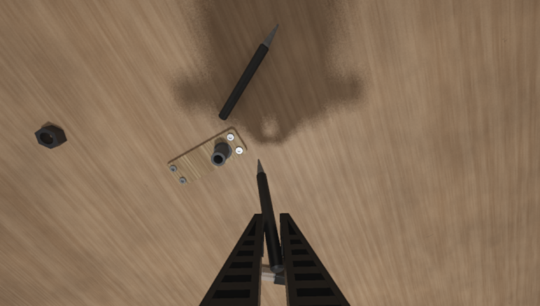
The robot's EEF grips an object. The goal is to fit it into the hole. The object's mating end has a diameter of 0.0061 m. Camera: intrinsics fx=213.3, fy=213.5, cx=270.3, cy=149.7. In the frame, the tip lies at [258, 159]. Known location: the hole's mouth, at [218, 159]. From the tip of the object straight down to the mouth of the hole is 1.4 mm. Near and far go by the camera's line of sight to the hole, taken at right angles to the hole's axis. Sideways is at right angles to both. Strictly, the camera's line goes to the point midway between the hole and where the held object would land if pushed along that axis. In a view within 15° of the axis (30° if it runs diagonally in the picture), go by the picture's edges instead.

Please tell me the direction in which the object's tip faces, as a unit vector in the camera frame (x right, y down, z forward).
[-0.16, -0.64, 0.76]
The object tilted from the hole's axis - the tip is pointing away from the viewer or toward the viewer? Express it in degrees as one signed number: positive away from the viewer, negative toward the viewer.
-15
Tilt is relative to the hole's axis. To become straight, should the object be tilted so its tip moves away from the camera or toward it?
It should be tilted so its tip moves away from the camera.
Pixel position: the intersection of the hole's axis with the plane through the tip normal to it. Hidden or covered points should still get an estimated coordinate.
[217, 160]
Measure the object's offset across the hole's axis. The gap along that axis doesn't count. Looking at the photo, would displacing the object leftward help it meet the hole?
Yes
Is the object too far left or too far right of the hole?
right
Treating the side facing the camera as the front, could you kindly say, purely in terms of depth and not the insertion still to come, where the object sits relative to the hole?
In front of it
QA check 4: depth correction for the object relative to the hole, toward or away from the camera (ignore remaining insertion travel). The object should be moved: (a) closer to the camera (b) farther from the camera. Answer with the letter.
b
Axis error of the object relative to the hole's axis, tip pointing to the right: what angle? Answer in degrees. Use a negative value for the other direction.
-15
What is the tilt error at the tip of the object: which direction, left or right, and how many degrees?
Left, 15°
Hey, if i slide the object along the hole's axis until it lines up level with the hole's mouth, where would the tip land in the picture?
[258, 158]
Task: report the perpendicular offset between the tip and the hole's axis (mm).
31.3 mm
